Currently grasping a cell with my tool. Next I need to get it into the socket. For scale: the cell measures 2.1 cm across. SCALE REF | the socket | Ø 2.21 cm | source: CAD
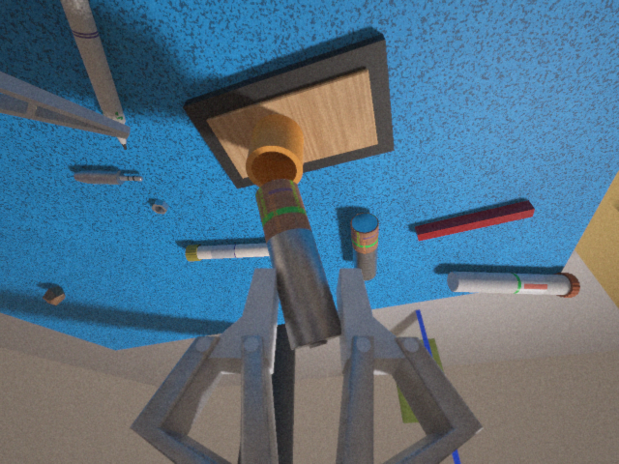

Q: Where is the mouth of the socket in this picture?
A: (274, 170)
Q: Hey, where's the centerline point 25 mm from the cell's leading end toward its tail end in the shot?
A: (289, 237)
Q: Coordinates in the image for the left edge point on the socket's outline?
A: (251, 167)
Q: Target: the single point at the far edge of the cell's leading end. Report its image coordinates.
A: (274, 204)
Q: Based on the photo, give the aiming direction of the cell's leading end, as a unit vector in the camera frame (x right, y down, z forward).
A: [-0.27, -0.88, 0.40]
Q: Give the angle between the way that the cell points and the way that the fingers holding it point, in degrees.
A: 22
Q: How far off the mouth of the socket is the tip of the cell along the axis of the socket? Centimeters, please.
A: 0.97 cm
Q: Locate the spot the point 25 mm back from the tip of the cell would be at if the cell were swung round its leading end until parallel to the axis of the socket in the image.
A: (272, 232)
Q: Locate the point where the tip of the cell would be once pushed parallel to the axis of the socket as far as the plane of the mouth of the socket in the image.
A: (278, 179)
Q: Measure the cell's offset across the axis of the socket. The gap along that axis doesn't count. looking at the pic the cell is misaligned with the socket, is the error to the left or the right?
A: to the right
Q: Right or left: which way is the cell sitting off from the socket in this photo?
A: right
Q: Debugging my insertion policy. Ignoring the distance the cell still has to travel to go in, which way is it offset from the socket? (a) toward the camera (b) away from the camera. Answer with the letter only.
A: b
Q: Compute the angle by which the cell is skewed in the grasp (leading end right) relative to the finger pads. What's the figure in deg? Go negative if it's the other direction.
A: -16
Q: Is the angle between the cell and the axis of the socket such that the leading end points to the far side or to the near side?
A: near side
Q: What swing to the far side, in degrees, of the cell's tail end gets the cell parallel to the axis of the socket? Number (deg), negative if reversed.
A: -12
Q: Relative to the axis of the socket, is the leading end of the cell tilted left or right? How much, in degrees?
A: 18° left
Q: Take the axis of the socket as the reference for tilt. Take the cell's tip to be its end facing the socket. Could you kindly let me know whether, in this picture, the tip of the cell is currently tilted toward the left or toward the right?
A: The tip is tilted toward the left.
